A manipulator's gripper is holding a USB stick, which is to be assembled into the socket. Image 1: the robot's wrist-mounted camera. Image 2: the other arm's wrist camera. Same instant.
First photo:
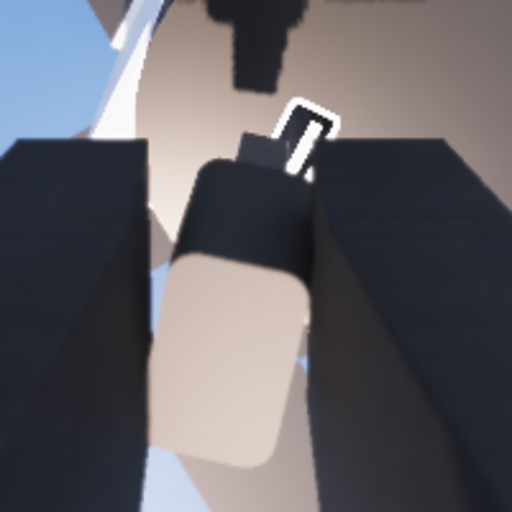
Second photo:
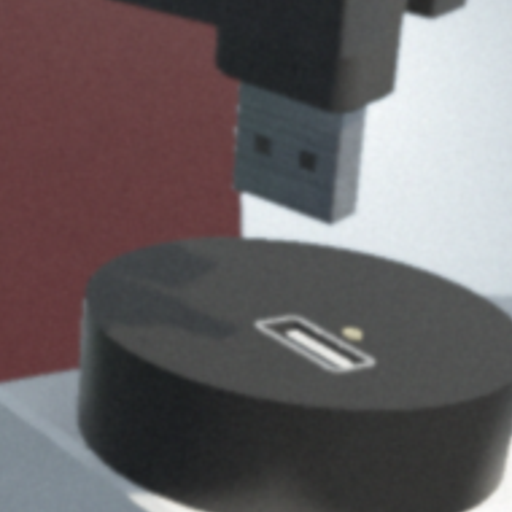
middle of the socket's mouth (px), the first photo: (289, 160)
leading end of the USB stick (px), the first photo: (254, 194)
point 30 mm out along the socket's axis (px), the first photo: (309, 291)
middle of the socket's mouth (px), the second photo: (314, 343)
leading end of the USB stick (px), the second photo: (293, 202)
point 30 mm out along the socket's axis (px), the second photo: (353, 52)
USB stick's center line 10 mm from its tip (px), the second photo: (302, 103)
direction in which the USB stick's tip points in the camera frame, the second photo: [-0.12, 0.82, 0.55]
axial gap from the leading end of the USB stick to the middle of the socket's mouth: 0.0155 m
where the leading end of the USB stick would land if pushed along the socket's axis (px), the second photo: (275, 349)
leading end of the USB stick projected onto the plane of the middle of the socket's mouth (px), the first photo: (250, 138)
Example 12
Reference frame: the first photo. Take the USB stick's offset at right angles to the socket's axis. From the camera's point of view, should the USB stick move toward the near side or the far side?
Toward the far side.
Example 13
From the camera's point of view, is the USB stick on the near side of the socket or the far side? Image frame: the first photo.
The near side.
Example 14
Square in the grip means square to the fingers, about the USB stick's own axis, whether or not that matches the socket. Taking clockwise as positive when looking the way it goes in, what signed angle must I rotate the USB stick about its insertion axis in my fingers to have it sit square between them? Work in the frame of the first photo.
-11°
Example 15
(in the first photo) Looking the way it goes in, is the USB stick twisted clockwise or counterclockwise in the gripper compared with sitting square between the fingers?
It's twisted clockwise in the gripper.
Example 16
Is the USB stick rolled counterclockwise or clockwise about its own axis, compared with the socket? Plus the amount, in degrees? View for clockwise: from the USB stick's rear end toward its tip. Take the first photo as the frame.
counterclockwise, 16 degrees
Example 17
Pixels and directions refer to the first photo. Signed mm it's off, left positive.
3.9 mm
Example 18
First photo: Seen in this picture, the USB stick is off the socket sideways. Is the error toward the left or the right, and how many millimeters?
Toward the left, 3.9 mm
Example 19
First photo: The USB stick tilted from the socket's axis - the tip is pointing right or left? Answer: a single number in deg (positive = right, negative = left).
6
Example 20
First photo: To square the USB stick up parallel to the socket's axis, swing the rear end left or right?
right
